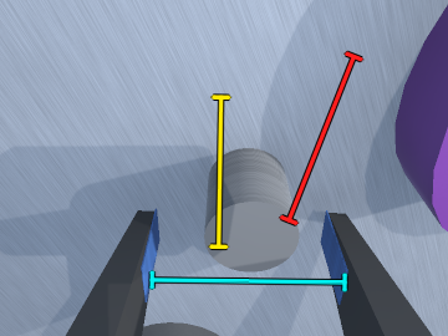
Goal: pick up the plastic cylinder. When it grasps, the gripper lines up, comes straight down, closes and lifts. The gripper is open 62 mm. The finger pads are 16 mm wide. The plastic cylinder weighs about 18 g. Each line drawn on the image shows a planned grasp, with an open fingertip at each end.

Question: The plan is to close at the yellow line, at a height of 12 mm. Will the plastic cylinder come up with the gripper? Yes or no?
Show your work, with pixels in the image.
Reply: Open fingertips: (218, 246) and (221, 97)
Way in: clear.
The fingers overlap it by 18 mm from their tips.
Width at the pads: 28 mm
Once gripped, the pads press on it about 10° from head-on.
Weight: about 18 g
Center of mass: (249, 207), 10 mm horizontally from the middle of where it's gripped
The pads can hold that.
Answer: Yes
